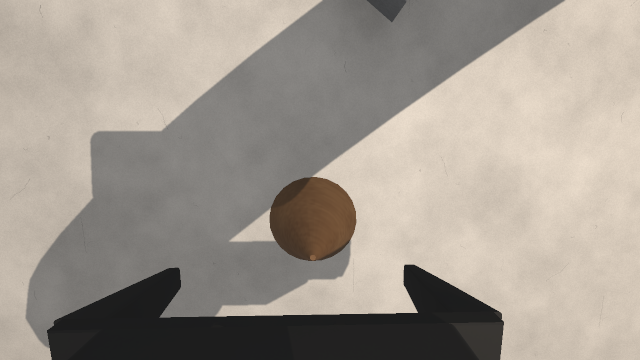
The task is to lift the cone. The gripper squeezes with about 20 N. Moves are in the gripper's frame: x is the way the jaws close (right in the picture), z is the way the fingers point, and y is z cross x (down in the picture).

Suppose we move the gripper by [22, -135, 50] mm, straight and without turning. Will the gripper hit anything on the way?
No.

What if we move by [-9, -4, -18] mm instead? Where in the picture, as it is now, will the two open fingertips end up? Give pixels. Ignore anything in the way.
[136, 290] and [396, 286]

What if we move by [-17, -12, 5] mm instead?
[145, 248] and [364, 245]

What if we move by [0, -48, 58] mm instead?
[215, 160] and [378, 159]

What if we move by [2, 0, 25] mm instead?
[204, 255] and [393, 252]
